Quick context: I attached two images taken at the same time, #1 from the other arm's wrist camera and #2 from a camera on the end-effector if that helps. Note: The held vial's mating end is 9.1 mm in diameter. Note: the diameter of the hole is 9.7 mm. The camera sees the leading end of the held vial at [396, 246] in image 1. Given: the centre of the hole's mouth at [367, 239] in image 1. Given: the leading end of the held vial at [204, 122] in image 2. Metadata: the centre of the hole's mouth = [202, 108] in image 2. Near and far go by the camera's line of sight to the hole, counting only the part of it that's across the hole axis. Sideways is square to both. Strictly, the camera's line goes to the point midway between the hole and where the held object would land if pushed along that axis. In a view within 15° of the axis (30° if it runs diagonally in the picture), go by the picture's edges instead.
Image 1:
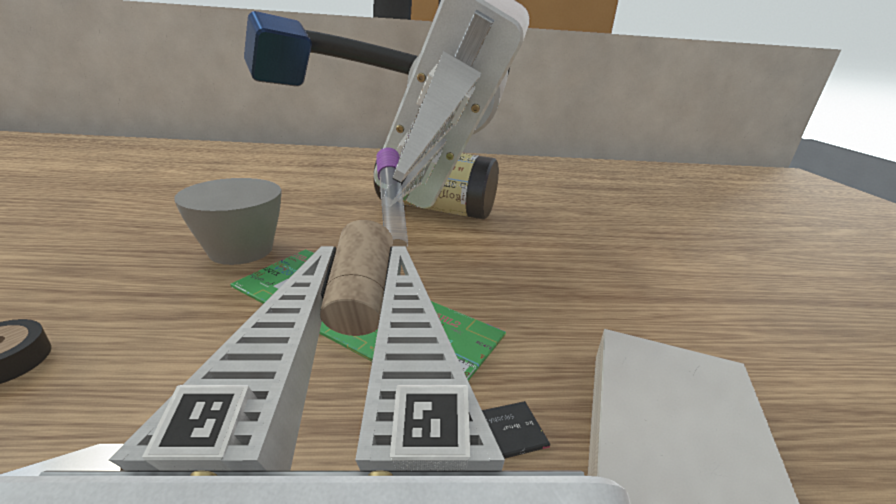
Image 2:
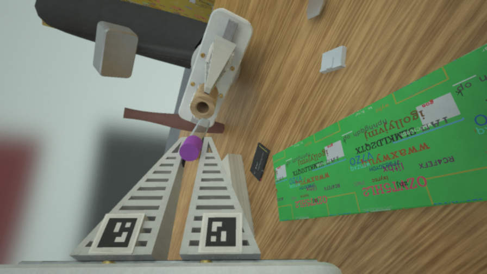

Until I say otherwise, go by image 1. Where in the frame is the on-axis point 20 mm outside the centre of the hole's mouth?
[373, 205]
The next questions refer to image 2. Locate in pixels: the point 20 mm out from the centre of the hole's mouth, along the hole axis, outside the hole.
[198, 119]
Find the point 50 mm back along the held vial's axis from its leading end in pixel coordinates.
[191, 148]
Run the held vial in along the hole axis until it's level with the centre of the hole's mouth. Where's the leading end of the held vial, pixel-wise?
[204, 121]
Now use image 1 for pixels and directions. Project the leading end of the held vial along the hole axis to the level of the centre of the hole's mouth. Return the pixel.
[396, 250]
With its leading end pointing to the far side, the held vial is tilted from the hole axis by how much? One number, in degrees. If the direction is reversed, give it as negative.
+3
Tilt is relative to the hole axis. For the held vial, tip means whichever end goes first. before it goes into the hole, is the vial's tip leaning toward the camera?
no
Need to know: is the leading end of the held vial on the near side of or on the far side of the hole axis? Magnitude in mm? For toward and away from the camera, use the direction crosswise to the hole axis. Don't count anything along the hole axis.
far side, 3 mm
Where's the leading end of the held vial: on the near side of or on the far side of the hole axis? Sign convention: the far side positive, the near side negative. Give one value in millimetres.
+3
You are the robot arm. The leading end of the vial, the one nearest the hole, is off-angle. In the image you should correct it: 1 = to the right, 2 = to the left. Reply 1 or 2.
2
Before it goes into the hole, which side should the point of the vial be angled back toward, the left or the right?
It should be angled back toward the left.
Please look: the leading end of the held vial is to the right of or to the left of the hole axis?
right
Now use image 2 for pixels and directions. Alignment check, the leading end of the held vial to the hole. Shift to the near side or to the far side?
near side
